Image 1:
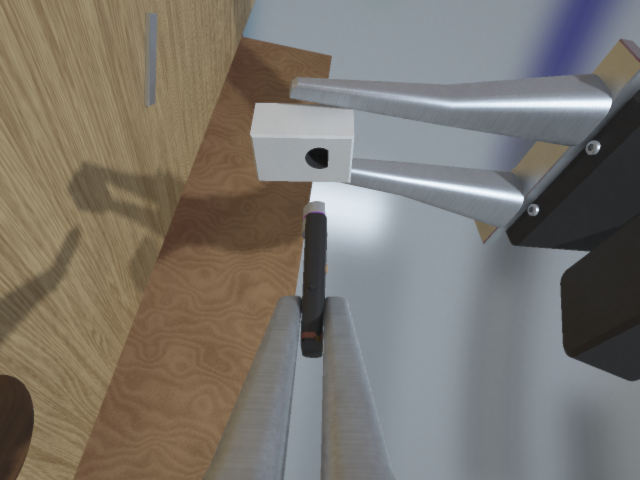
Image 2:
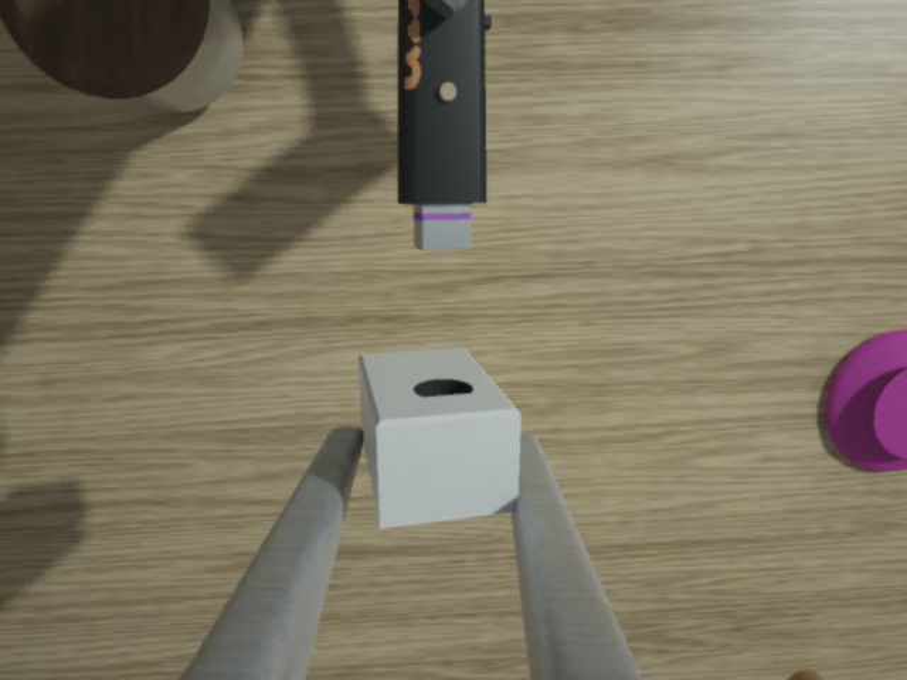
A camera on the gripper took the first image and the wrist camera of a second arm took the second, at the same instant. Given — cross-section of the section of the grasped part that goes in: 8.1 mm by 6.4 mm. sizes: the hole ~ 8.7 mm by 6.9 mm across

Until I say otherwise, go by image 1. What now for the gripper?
It's lined up and straight, so guide it straight in.
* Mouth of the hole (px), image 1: x=319, y=158
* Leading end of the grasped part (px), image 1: x=317, y=209
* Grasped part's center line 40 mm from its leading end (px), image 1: x=312, y=337
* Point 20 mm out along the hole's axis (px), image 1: x=317, y=205
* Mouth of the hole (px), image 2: x=443, y=388
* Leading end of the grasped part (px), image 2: x=442, y=247
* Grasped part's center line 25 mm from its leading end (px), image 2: x=441, y=56
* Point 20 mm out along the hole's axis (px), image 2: x=442, y=258
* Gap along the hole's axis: 21.5 mm
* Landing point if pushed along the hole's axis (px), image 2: x=443, y=388
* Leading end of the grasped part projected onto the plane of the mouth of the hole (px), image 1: x=319, y=158
